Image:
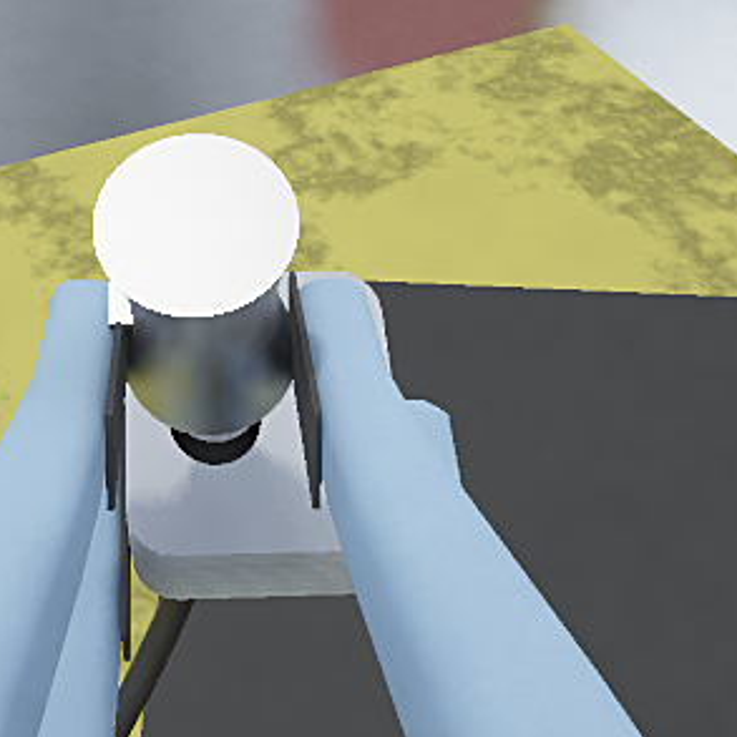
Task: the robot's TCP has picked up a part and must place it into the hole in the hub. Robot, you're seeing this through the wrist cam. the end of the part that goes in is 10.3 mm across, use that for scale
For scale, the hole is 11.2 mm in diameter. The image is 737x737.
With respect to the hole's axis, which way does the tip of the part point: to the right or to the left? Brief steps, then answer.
Tip at (215, 398)
30 mm back along its center line: (200, 269)
If it were straight, that would be at (219, 269)
The difference has a component of 18.4 px to the left
At about 10.44 px/mm, that's 18.4 / 10.44 = 1.8 mm
Its rear end leans asin(1.8 / 30) = 3° that way, so its tip points to the right
Final answer: right
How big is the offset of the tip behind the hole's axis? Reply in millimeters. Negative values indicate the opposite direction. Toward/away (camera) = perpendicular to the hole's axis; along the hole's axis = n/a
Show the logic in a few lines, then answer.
Tip at (215, 398), hole at (214, 418)
Gap along the axis ≈ 10.4 mm
Pushed straight in, it lands at (214, 433)
Its miss has a component of 15.8 px toward the viewer
Scale that way ≈ 8.26 px/mm
Offset = 15.8 / 8.26 = 1.9 mm
Final answer: -1.9
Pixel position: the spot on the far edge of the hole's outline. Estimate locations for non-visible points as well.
(216, 373)
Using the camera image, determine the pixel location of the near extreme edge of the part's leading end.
(214, 441)
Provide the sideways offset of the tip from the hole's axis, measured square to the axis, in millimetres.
1.9 mm
